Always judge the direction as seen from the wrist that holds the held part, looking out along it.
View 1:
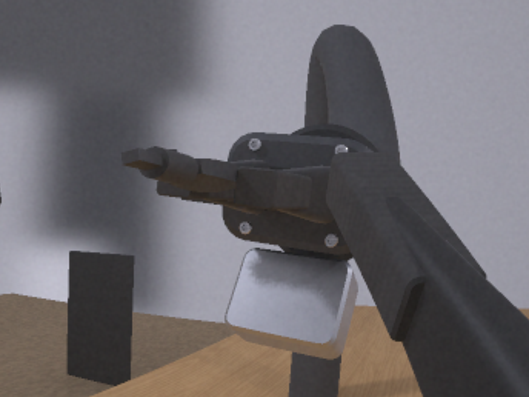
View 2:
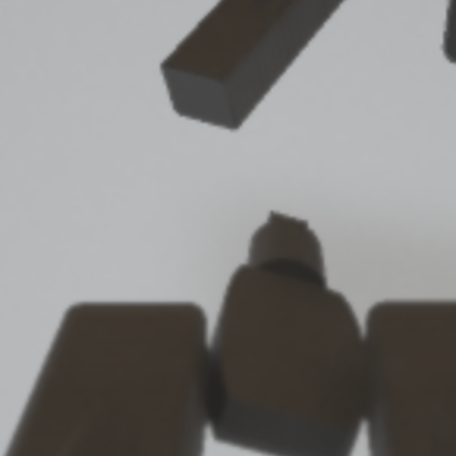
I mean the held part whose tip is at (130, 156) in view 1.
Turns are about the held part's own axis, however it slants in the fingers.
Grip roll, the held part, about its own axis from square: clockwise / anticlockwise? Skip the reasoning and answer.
Clockwise
